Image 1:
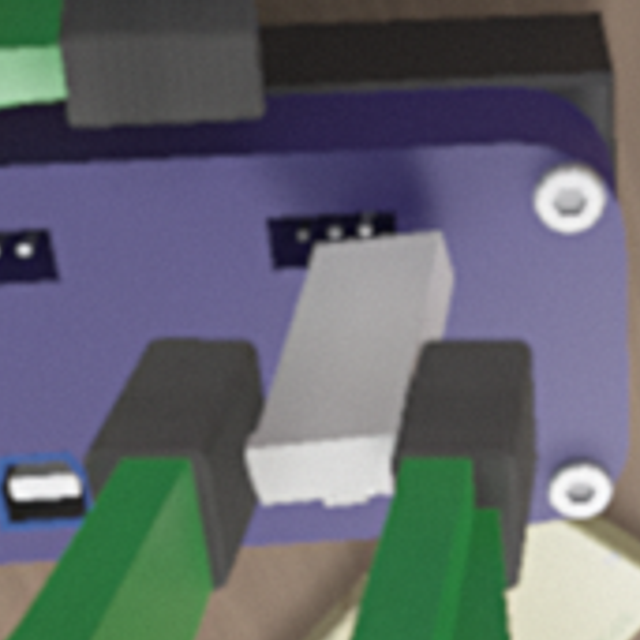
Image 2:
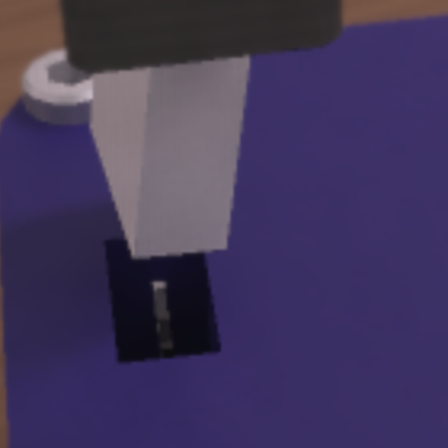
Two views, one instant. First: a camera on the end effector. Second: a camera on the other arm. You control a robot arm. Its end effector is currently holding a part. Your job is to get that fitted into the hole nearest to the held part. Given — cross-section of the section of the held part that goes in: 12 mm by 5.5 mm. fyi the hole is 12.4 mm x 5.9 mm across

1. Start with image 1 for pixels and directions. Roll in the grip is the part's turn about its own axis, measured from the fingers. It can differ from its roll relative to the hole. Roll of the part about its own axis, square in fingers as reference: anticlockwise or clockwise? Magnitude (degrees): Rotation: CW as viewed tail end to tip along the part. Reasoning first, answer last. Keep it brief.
Across its tip, its midline runs from [325, 266] to [447, 253]
Square in the fingers, that would run from [323, 259] to [449, 260]
So it's rolled about 8° anticlockwise
Answer: anticlockwise, 8°

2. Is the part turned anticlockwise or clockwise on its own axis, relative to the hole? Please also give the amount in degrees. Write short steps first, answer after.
Across its tip, its midline runs from [325, 266] to [447, 253]
Matched to the hole, that would run from [323, 259] to [449, 260]
So it's rolled about 8° anticlockwise
Answer: anticlockwise, 8°

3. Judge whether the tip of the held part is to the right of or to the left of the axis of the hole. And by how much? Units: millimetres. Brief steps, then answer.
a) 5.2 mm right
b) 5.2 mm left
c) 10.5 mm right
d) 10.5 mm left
Tip at [386, 260], hole at [333, 240]
Gap along the axis ≈ 3.8 mm
Pushed straight in, it lands at [387, 242]
Its miss has a component of 54.2 px to the right
Scale that way ≈ 10.47 px/mm
Offset = 54.2 / 10.47 = 5.2 mm
Answer: a

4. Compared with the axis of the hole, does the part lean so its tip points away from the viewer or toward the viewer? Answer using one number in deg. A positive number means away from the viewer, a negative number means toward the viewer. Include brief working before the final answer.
Tip at [386, 260]
20 mm back along its center line: [351, 396]
If it were straight, that would be at [377, 369]
The difference has a component of 32.2 px away from the viewer
At about 9.91 px/mm, that's 32.2 / 9.91 = 3.2 mm
Its tail end leans asin(3.2 / 20) = 9° that way, so its tip points toward the viewer
Answer: -9

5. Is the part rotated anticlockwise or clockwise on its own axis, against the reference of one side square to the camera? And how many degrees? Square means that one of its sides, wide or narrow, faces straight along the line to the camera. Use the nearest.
anticlockwise, 26°
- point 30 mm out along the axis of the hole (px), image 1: [309, 408]
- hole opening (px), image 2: [160, 294]
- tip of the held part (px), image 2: [156, 190]
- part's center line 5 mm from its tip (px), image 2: [162, 124]
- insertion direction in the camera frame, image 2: [0.08, 0.79, 0.61]
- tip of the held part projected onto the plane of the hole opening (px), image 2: [161, 243]

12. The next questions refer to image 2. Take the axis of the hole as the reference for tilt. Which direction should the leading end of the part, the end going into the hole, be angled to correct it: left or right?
right

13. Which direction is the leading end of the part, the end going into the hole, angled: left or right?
left
